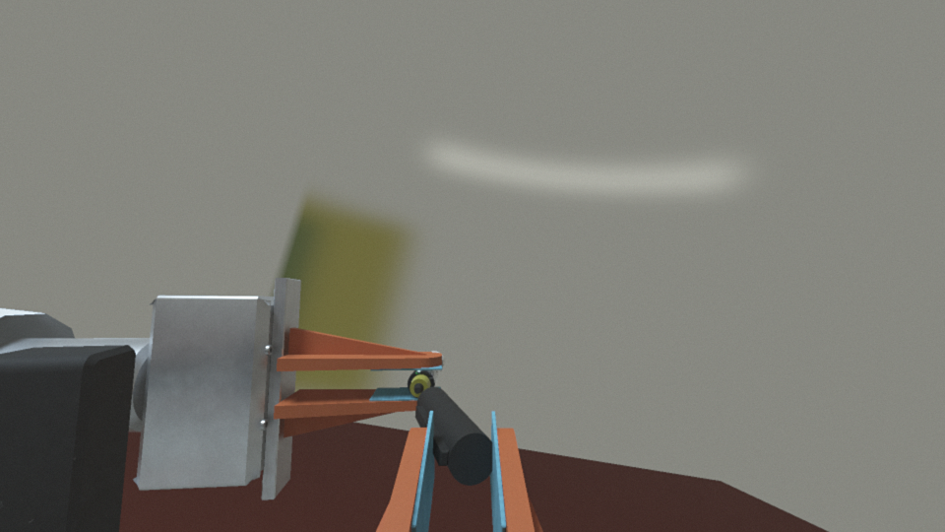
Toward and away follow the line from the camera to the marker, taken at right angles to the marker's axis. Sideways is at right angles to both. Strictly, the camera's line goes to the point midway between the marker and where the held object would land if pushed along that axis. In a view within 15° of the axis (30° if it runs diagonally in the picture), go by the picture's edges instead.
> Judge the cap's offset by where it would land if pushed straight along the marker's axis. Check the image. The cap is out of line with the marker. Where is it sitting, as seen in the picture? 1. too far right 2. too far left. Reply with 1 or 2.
1
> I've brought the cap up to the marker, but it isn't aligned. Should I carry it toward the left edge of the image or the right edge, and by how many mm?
The left edge, 8.4 mm
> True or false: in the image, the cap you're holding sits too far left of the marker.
False
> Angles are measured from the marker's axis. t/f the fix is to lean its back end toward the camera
false
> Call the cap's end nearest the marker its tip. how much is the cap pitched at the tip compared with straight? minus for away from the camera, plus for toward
-8°
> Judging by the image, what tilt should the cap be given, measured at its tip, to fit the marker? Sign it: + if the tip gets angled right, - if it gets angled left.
15°
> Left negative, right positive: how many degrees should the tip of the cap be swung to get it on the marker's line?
15°
